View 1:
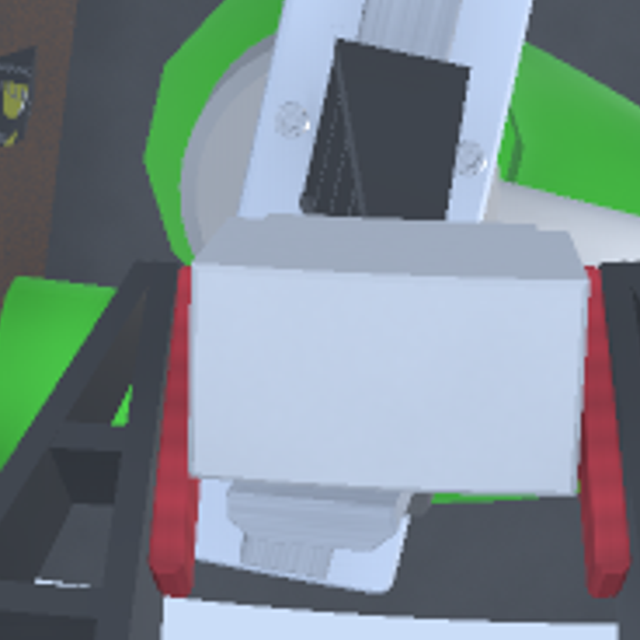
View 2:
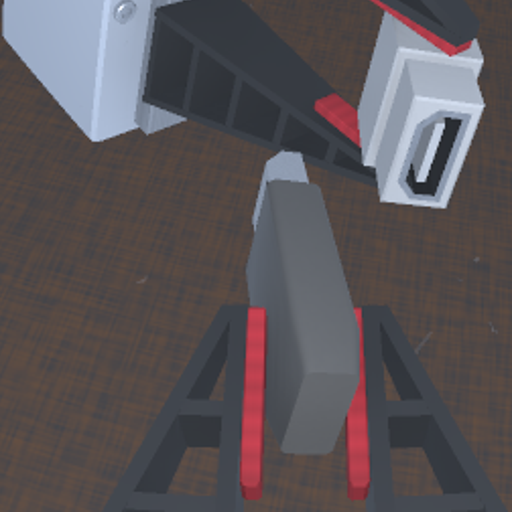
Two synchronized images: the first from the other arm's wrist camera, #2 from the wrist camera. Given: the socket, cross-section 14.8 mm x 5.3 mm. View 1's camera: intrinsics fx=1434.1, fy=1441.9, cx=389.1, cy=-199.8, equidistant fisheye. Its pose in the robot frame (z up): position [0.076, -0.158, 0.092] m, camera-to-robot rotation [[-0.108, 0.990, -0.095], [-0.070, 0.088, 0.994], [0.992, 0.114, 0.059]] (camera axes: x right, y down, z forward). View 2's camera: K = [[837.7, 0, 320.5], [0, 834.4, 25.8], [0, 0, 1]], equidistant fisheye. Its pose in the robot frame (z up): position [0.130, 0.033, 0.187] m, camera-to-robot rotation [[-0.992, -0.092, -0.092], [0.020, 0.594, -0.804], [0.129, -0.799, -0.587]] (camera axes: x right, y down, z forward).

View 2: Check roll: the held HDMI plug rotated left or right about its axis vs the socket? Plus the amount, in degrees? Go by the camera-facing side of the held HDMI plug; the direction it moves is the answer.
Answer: 3° right
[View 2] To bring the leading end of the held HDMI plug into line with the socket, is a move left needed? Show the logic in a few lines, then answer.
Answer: Leading end at [274, 192], socket at [431, 157]
Gap along the axis ≈ 4.4 mm
Pushed straight in, it lands at [275, 172]
Its miss has a component of 157.4 px left
Scale that way ≈ 6.9 px/mm
Offset = 157.4 / 6.9 = 22.8 mm
=> no
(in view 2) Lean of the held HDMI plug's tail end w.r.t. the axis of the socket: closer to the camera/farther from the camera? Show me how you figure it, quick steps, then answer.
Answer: Leading end at [274, 192]
30 mm back along its center line: [303, 337]
If it were straight, that would be at [272, 361]
The difference has a component of 18.4 px closer to the camera
At about 5.31 px/mm, that's 18.4 / 5.31 = 3.5 mm
Its tail end leans asin(3.5 / 30) = 7° that way, so its leading end points farther from the camera
=> closer
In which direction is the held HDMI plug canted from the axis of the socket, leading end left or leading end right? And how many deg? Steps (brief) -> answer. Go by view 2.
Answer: Leading end at [274, 192]
30 mm back along its center line: [303, 337]
If it were straight, that would be at [272, 361]
The difference has a component of 34.4 px right
At about 8.79 px/mm, that's 34.4 / 8.79 = 3.9 mm
Its tail end leans asin(3.9 / 30) = 7° that way, so its leading end points left
=> 7° left
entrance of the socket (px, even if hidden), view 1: [399, 285]
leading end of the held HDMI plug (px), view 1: [310, 524]
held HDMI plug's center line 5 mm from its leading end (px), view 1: [324, 497]
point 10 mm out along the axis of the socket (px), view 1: [403, 257]
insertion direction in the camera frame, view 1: [-0.04, -0.10, -0.99]
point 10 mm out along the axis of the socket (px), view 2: [441, 202]
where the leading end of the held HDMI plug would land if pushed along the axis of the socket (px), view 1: [304, 545]
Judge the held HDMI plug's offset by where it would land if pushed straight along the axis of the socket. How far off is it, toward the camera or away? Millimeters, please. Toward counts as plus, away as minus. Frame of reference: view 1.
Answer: -22.6 mm
